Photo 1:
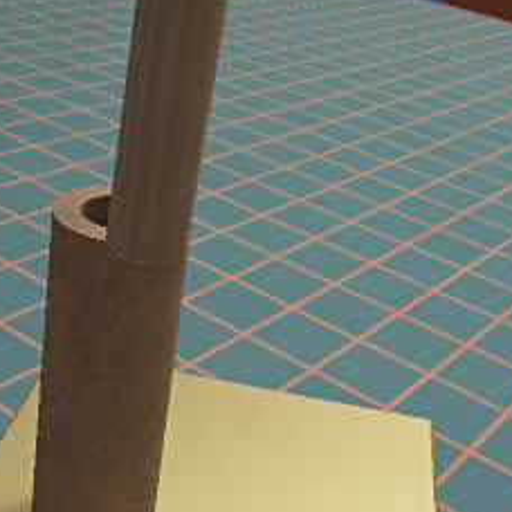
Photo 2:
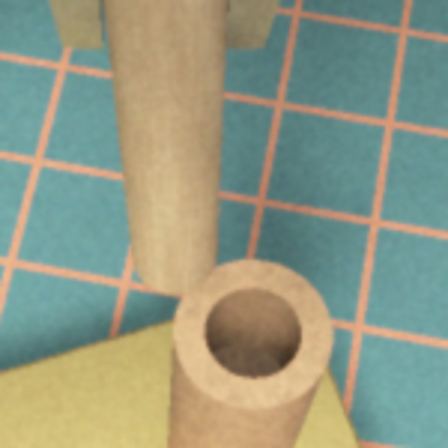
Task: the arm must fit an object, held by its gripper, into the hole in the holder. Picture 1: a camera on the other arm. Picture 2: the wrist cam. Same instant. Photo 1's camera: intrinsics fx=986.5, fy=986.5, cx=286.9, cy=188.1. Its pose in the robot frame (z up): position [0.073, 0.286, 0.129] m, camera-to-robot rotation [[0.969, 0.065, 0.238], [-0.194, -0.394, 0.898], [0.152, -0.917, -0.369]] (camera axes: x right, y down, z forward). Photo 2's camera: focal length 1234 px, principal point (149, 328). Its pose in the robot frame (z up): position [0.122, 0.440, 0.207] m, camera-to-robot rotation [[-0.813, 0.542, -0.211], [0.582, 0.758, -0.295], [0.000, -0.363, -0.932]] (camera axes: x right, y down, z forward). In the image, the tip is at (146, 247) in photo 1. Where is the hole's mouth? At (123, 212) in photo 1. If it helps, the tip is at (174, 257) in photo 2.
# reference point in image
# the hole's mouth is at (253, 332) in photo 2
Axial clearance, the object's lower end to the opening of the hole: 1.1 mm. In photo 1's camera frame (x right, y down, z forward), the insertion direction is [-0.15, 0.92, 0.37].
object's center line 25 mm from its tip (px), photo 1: (175, 49)
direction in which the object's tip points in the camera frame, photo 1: [-0.18, 0.91, 0.38]
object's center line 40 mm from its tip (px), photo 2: (167, 65)
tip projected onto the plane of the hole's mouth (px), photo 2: (174, 261)
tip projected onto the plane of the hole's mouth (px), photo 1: (145, 256)
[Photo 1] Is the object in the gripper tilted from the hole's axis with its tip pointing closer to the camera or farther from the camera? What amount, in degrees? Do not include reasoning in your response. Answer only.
farther, 1°
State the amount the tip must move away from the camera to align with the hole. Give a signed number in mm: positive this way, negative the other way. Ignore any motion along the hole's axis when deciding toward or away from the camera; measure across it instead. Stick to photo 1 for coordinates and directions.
12.3
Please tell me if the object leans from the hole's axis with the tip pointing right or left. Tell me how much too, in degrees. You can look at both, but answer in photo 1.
left, 2°
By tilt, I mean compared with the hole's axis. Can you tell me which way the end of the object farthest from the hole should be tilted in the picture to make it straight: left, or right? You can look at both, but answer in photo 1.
Left
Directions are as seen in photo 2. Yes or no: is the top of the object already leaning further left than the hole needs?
yes
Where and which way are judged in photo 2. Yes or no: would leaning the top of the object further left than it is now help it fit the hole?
no
